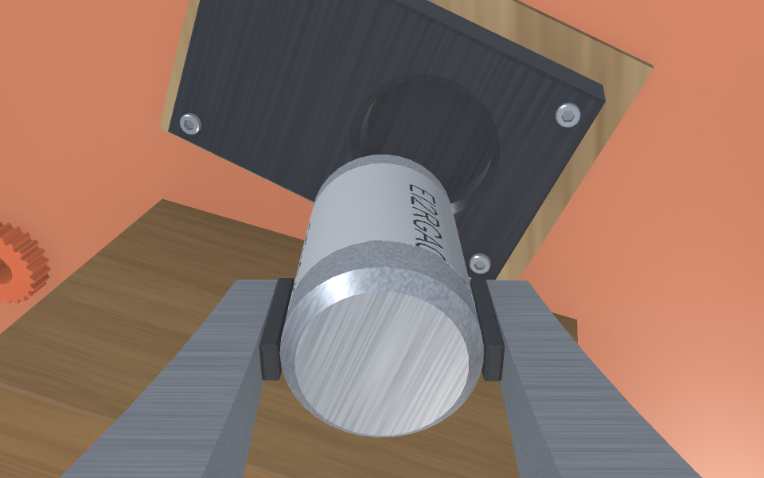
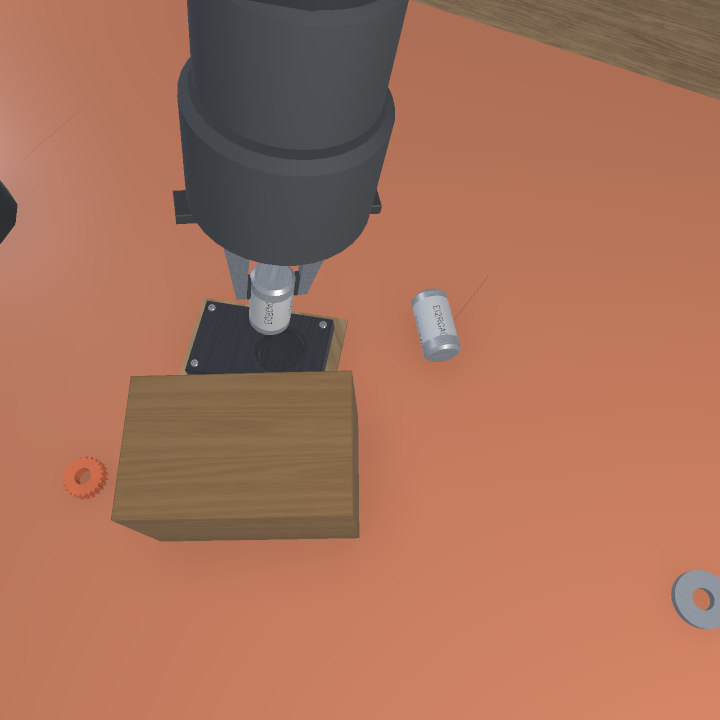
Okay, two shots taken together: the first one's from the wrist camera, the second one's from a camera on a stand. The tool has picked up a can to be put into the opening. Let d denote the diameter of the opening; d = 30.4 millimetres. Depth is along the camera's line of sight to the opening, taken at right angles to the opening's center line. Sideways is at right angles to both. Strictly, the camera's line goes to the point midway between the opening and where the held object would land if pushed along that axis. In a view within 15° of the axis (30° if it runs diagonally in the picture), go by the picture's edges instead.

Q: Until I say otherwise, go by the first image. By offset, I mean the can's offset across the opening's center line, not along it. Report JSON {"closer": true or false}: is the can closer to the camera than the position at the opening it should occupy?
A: {"closer": true}
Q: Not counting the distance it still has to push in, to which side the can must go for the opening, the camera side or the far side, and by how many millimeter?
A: To the far side, 2 mm.
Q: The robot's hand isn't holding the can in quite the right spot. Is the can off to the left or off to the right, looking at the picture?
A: It's off to the left.
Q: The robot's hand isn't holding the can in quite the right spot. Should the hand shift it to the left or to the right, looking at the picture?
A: It should shift it to the right.
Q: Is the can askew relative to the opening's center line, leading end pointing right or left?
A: Left
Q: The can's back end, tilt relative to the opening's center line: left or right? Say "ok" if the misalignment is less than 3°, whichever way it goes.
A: Right
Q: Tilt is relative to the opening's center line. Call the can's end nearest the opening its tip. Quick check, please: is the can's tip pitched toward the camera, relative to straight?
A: No
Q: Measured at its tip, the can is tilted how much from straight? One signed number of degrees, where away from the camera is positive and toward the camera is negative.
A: +8.7°
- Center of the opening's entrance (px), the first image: [423, 149]
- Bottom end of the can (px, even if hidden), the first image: [382, 217]
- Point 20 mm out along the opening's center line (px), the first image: [405, 185]
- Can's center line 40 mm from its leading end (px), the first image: [381, 346]
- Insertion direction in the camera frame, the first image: [0.23, -0.47, 0.85]
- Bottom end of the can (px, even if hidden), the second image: [269, 319]
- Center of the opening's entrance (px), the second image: [280, 348]
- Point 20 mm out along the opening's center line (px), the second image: [275, 335]
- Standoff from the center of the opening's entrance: 39 mm
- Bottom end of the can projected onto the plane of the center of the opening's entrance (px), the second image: [279, 346]
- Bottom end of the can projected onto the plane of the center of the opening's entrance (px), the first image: [421, 141]
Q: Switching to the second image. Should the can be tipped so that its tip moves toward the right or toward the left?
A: Its tip should move toward the right.
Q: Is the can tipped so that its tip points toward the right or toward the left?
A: Its tip points toward the left.
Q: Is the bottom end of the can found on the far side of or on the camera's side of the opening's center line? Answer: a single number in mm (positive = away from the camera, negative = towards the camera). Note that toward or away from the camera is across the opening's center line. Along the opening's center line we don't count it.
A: 2
